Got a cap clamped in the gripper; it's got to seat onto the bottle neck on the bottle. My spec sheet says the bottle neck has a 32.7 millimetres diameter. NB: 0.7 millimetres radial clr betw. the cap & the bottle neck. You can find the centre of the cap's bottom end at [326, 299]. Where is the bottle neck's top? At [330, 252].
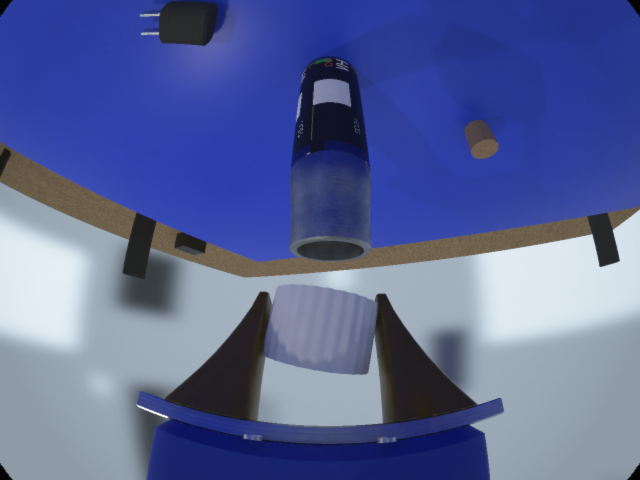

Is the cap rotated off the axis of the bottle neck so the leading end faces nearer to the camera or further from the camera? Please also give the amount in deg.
5° further
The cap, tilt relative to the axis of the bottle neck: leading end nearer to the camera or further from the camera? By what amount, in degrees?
5° further
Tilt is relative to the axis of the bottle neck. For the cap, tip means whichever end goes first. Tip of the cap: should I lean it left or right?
Left.
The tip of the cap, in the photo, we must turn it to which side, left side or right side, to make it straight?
left
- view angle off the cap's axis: 79°
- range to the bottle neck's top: 9.6 cm
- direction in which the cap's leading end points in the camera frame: [0.18, -0.89, 0.41]
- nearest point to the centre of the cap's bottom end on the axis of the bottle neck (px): [330, 299]
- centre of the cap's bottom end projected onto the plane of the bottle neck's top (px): [327, 252]
